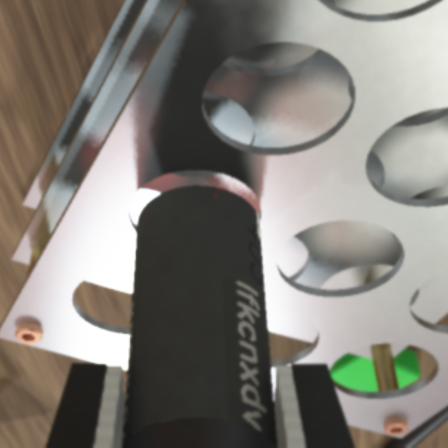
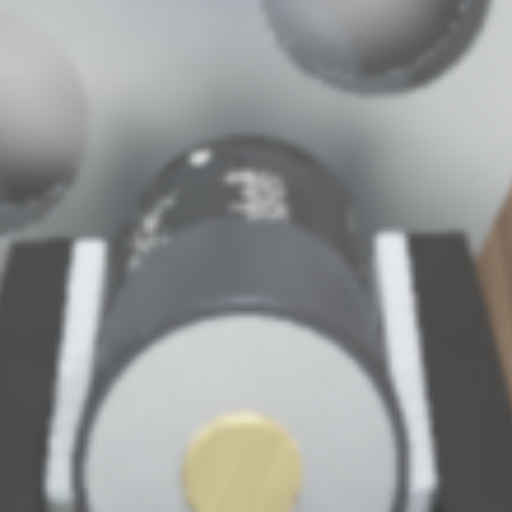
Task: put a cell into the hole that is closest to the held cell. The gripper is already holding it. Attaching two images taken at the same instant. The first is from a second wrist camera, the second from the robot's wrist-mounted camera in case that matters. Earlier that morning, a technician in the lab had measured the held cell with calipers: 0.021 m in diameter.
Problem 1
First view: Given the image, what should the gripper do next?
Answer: It's lined up and straight, so guide it straight in.
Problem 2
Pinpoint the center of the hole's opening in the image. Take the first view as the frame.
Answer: [194, 215]
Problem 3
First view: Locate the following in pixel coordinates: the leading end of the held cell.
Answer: [198, 225]
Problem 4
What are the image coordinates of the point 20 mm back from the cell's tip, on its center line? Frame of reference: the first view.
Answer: [198, 327]
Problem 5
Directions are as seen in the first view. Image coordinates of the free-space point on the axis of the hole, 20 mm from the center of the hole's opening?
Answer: [195, 316]
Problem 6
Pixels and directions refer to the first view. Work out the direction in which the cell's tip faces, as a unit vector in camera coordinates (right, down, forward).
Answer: [0.02, -0.67, 0.74]
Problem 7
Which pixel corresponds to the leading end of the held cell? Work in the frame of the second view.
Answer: [240, 255]
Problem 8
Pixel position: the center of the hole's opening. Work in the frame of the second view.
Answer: [245, 253]
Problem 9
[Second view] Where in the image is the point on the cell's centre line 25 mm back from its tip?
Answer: [240, 312]
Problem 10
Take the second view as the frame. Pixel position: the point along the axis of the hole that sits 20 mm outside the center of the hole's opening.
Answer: [246, 296]
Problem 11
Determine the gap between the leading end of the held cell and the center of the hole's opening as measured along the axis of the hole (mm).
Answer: 1.9
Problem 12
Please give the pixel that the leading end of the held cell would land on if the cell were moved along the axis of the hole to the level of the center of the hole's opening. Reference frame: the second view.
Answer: [240, 251]
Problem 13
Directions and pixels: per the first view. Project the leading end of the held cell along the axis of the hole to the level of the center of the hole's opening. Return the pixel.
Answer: [198, 216]
